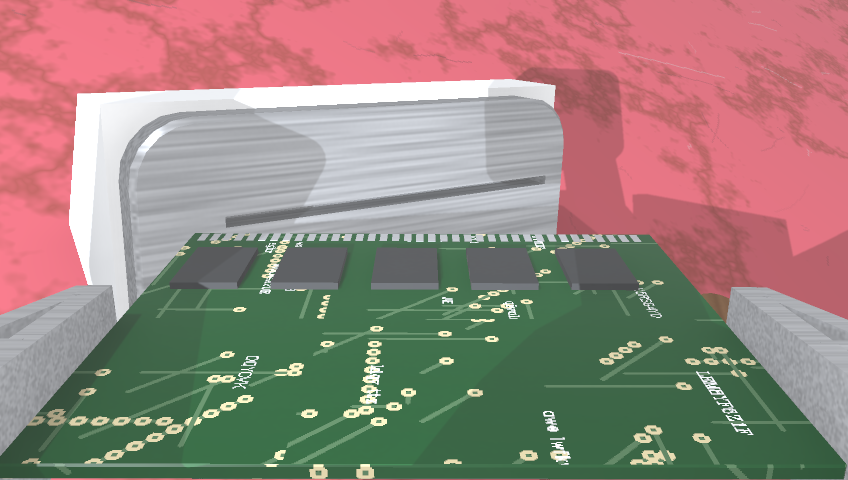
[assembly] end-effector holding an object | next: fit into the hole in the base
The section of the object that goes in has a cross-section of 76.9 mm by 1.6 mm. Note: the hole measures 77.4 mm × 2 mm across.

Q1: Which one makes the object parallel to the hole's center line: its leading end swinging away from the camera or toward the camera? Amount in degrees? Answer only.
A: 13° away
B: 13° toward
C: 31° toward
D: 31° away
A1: C
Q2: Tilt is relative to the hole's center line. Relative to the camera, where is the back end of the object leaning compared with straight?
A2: Toward the camera
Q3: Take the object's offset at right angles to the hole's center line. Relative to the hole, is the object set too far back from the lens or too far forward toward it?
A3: Too far forward toward the lens, 12.5 mm.
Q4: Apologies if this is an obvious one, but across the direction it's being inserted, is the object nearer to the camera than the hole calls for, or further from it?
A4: nearer
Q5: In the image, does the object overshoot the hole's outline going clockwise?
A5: No.
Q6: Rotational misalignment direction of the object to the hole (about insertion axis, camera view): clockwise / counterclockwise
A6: counterclockwise
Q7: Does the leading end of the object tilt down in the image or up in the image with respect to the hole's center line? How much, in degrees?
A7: 16° up
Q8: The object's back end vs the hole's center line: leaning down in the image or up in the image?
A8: down
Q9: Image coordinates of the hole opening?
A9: (407, 198)
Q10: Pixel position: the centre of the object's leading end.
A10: (422, 238)
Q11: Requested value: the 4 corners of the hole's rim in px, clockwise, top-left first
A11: (232, 215), (541, 175), (540, 184), (232, 226)
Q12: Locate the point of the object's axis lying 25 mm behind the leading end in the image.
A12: (422, 296)
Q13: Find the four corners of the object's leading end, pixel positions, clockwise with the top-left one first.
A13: (205, 232), (639, 234), (638, 243), (205, 241)
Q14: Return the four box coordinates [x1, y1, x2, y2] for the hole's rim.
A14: [232, 175, 541, 226]
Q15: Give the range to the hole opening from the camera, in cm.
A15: 16.0 cm
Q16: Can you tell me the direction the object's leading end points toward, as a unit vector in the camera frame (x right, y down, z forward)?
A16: [0.00, -0.32, 0.95]
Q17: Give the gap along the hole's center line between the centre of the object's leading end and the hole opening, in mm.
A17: 25.4
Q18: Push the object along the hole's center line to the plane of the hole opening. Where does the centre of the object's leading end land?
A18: (348, 205)
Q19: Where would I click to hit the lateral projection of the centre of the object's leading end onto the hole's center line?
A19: (485, 228)
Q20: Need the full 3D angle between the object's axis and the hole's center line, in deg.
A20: 35
